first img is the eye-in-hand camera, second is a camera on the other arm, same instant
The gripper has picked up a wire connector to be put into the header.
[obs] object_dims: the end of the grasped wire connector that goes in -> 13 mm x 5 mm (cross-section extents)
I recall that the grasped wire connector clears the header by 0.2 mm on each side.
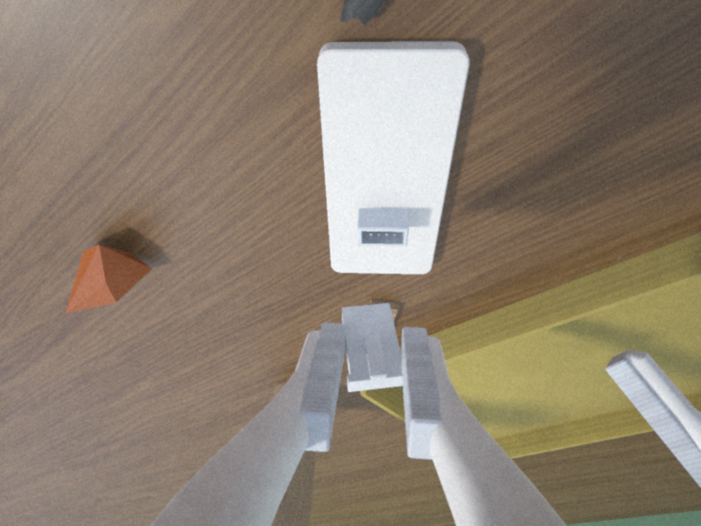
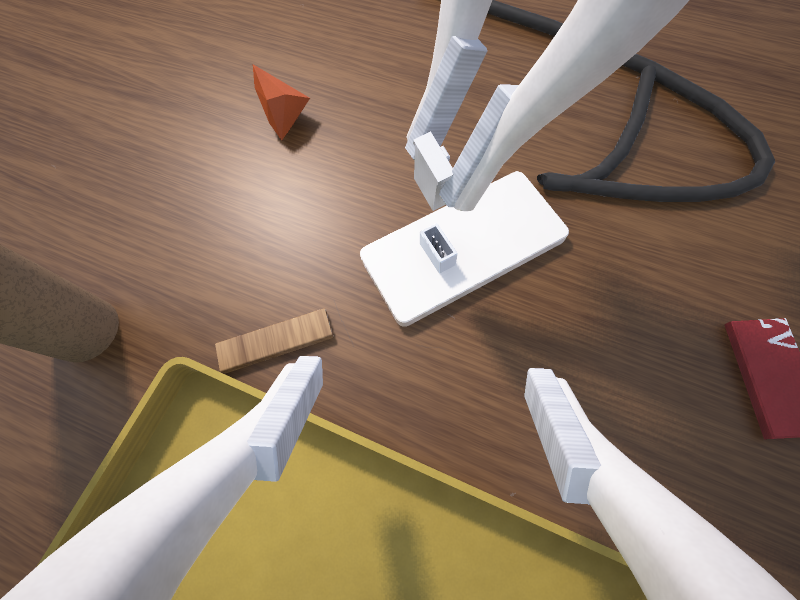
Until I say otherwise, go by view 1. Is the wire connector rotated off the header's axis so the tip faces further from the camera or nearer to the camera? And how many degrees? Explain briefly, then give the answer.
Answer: Tip at [365, 309]
20 mm back along its center line: [377, 377]
If it were straight, that would be at [363, 376]
The difference has a component of 2.5 px further from the camera
At about 2.03 px/mm, that's 2.5 / 2.03 = 1.2 mm
Its tail end leans asin(1.2 / 20) = 3° that way, so its tip points nearer to the camera
Final answer: nearer, 3°
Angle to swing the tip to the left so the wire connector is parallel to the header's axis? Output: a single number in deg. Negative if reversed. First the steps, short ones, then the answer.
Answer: Tip at [365, 309]
20 mm back along its center line: [377, 377]
If it were straight, that would be at [363, 376]
The difference has a component of 13.4 px to the right
At about 4.13 px/mm, that's 13.4 / 4.13 = 3.2 mm
Its tail end leans asin(3.2 / 20) = 9° that way, so its tip points to the left
Final answer: -9
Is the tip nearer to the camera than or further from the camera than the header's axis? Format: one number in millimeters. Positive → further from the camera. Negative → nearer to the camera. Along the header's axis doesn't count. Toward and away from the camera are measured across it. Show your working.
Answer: View 1: tip at [365, 309], header at [382, 237]
View 2: tip at [429, 191], header at [438, 242]
Let g be the gap along the axis, d the offset away from view 1's camera, and s the offset to the right in view 1
s ≈ -5.1 mm
In view 1 it looks 19.6 mm out along the axis: 0.68 g + 0.73 d + 0.02 s = 19.6
In view 2 it looks 16.1 mm out along the axis: 0.49 g - 0.52 d - 0.7 s = 16.1
Solving: g = 27.3 mm, d = 1.6 mm
Final answer: 1.6
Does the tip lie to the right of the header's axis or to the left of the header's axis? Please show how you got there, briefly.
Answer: Tip at [365, 309], header at [382, 237]
Gap along the axis ≈ 27.2 mm
Pushed straight in, it lands at [366, 241]
Its miss has a component of 16.1 px to the left
Scale that way ≈ 3.16 px/mm
Offset = 16.1 / 3.16 = 5.1 mm
Final answer: left
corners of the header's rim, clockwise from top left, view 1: [361, 231], [404, 231], [403, 244], [361, 243]
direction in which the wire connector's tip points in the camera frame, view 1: [-0.12, -0.76, 0.64]
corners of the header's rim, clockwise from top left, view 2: [423, 232], [435, 226], [453, 252], [441, 258]
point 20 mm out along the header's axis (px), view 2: [441, 213]
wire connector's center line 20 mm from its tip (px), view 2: [434, 159]
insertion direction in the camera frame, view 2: [0.04, 0.36, 0.93]
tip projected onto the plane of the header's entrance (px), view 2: [428, 234]
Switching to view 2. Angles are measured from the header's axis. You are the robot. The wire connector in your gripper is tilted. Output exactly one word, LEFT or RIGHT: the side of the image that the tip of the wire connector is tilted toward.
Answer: LEFT
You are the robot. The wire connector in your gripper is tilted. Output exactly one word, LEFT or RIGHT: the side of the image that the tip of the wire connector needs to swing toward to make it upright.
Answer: RIGHT
